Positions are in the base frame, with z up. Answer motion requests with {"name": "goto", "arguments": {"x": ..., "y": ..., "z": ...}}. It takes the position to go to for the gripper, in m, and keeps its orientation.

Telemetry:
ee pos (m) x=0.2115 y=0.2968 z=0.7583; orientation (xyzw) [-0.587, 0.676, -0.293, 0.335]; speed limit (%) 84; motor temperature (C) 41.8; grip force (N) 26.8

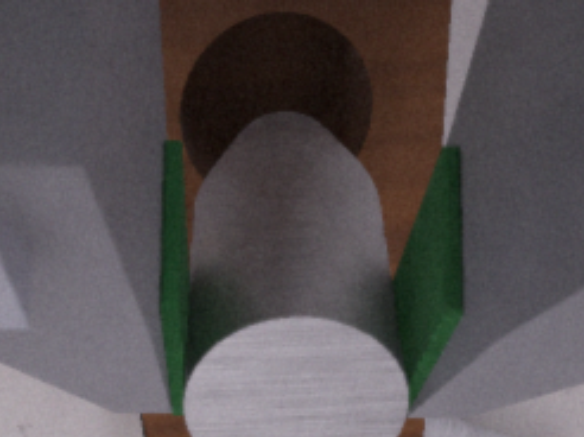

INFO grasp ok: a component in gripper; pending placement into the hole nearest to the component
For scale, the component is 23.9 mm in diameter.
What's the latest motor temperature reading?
41.8 C
